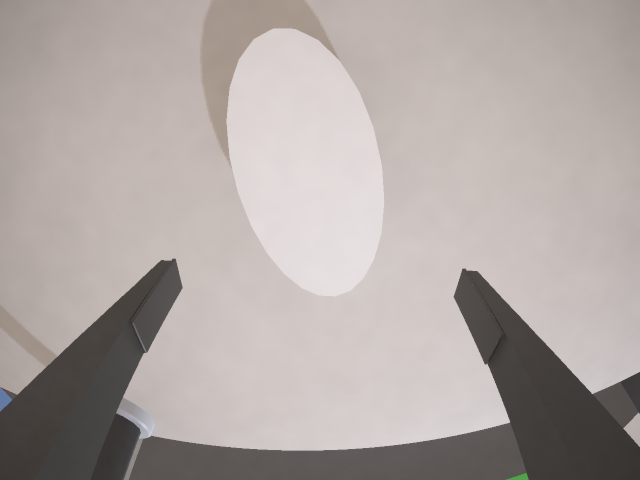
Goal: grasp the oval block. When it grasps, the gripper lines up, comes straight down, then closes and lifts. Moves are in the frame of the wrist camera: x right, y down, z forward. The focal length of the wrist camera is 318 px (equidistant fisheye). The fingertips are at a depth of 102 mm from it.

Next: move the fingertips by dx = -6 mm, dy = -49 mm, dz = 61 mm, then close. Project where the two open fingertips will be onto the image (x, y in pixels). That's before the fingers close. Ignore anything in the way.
(219, 169) and (398, 174)

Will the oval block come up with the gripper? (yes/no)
yes
